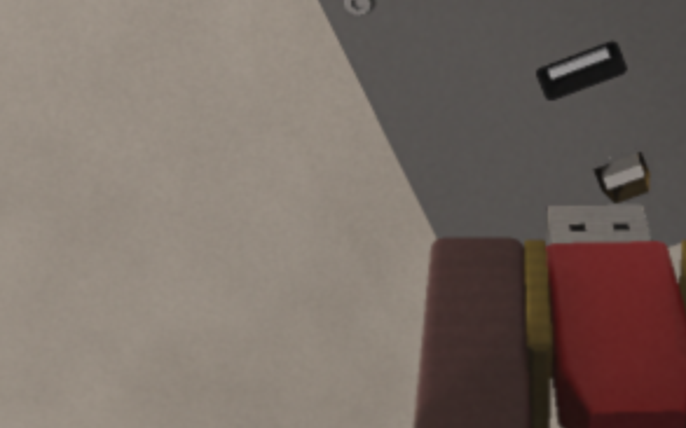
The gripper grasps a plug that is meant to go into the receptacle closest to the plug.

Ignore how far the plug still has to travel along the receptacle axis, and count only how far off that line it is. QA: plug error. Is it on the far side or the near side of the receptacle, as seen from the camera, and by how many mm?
Near side, 1.5 mm
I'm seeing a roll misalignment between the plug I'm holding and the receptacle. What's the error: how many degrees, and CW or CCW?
22° CW
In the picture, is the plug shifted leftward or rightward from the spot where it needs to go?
It's shifted leftward.
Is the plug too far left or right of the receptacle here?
left
